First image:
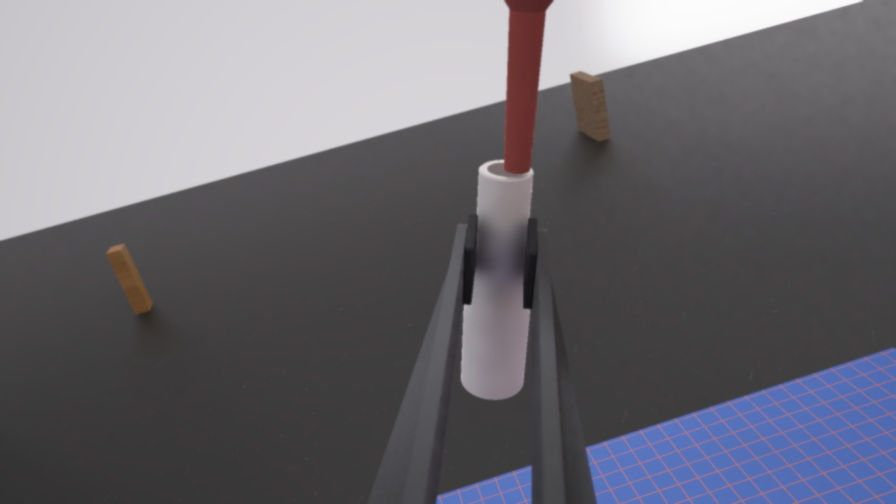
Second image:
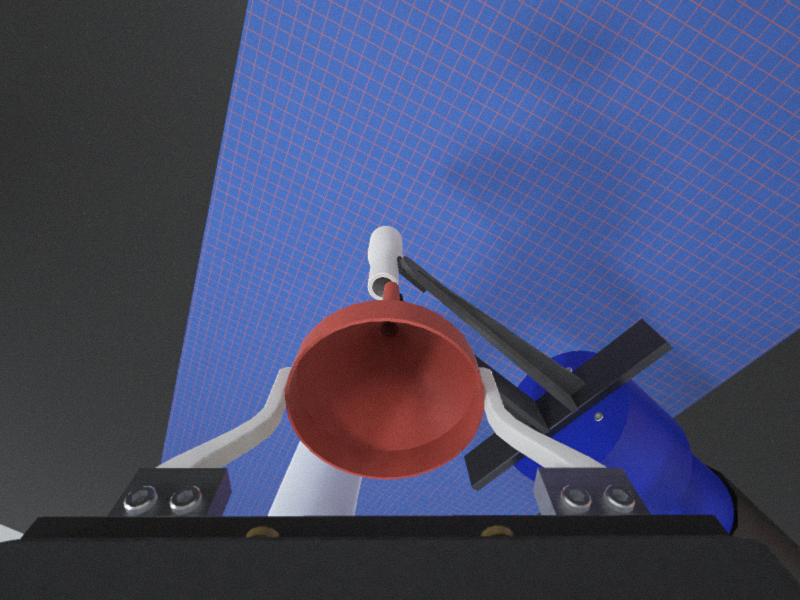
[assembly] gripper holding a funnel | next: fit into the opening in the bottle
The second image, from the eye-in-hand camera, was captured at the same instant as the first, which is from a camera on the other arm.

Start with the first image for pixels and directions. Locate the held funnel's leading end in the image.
[516, 169]
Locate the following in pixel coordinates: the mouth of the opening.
[506, 169]
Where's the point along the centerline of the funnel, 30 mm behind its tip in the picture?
[525, 35]
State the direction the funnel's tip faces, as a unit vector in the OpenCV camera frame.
[-0.02, 0.88, 0.48]
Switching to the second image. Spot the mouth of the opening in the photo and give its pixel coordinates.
[383, 287]
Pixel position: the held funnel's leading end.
[391, 288]
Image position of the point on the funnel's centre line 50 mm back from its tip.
[388, 353]
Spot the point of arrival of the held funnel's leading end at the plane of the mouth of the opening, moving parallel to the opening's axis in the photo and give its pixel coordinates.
[391, 287]
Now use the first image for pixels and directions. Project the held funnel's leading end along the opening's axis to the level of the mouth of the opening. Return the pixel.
[516, 174]
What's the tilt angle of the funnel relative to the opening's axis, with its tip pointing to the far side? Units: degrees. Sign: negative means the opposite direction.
-0.7
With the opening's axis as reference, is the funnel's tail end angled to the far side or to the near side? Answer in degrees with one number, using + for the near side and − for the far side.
-0.7
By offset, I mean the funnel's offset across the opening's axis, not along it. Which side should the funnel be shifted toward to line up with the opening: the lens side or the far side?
the far side
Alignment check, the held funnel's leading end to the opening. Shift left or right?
left
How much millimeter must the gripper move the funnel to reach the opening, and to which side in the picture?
2.5 mm to the left
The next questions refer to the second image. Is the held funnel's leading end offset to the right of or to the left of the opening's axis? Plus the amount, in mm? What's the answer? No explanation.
right, 3.6 mm
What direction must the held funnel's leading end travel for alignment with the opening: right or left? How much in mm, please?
left, 3.6 mm
